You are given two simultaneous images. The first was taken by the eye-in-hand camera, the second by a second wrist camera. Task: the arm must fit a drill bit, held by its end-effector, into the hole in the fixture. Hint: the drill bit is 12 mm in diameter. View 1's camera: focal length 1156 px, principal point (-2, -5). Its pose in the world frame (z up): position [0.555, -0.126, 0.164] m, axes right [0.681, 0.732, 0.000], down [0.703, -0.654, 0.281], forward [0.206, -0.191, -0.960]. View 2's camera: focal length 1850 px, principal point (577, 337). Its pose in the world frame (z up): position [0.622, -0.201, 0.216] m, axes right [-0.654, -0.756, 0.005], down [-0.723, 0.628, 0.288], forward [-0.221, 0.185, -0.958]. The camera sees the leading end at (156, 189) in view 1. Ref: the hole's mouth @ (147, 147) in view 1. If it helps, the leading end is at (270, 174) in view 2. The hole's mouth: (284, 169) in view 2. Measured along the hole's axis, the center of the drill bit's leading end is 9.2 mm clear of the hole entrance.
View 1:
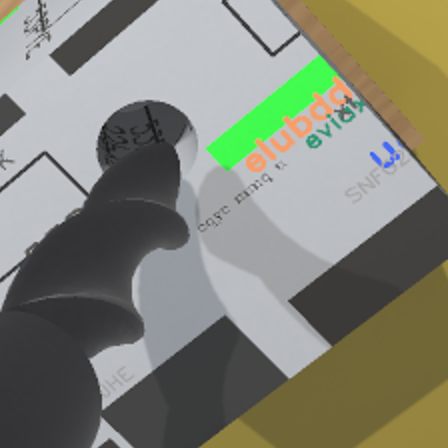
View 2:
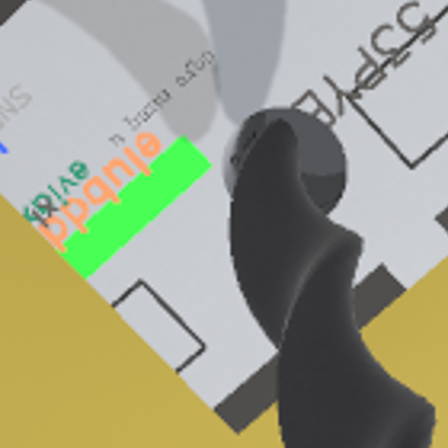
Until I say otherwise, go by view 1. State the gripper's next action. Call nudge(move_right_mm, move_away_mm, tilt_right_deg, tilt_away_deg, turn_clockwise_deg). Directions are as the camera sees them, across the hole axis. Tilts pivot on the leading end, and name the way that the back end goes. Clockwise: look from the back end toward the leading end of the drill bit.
nudge(0.4, -1.3, 12, 17, 0)
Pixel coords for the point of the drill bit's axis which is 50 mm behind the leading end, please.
(61, 329)
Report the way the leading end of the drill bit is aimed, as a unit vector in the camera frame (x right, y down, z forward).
[0.28, -0.06, 0.96]
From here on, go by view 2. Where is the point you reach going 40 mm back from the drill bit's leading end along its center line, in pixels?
(340, 373)
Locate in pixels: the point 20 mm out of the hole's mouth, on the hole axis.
(253, 212)
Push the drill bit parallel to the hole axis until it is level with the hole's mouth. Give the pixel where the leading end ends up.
(284, 156)
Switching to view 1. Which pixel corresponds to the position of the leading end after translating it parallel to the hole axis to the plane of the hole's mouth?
(147, 157)
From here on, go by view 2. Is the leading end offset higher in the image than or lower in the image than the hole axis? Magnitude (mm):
Higher, 1.4 mm
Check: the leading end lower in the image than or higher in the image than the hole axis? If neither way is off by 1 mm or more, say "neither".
Higher
